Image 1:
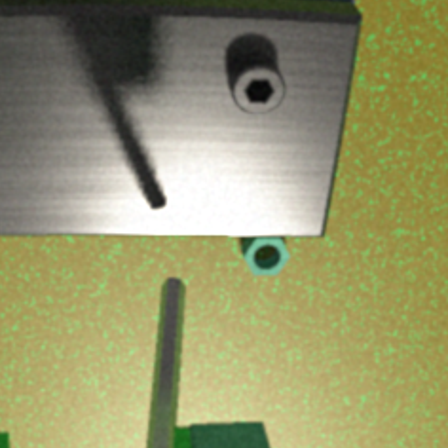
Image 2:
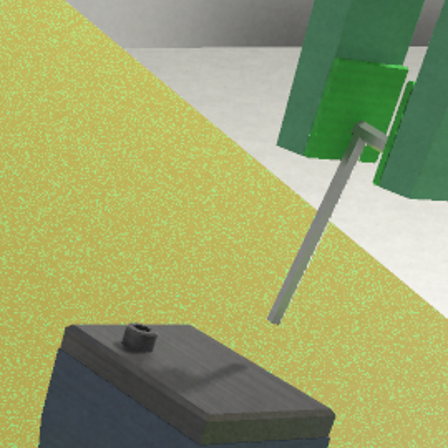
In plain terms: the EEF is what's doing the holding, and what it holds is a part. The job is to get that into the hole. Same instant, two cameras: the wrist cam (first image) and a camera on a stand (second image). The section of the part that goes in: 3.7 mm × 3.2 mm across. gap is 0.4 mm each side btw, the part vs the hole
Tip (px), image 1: (173, 284)
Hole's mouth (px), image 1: (259, 91)
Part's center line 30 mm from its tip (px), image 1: (161, 434)
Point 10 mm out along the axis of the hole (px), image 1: (272, 124)
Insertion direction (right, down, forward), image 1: [-0.01, -0.70, 0.72]
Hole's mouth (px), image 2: (142, 328)
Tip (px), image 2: (273, 321)
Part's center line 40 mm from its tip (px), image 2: (350, 158)
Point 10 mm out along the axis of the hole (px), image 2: (154, 286)
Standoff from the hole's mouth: 6 mm
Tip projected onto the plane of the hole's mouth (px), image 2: (265, 344)
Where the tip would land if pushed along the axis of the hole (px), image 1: (170, 262)

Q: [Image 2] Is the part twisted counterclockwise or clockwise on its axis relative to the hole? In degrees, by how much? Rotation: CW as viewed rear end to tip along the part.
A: Counterclockwise, 2°

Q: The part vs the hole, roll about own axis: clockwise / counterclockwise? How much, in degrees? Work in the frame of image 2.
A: Counterclockwise, 2°

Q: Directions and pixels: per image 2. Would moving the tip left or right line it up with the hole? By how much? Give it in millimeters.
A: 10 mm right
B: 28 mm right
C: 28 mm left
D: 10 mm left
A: C

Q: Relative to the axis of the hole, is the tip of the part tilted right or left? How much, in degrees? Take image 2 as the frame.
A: Left, 7°

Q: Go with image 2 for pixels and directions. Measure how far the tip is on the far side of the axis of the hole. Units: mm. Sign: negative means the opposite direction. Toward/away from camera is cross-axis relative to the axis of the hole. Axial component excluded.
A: 13

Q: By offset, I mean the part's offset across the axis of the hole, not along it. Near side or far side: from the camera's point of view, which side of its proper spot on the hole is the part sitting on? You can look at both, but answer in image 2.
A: Far side

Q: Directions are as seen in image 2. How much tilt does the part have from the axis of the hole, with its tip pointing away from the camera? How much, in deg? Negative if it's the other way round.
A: 4

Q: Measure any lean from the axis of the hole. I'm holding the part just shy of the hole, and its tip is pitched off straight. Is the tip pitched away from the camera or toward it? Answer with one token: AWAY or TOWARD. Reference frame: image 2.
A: AWAY

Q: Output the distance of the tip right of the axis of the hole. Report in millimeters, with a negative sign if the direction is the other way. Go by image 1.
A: -19

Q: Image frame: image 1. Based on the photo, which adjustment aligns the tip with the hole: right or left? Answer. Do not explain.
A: Right
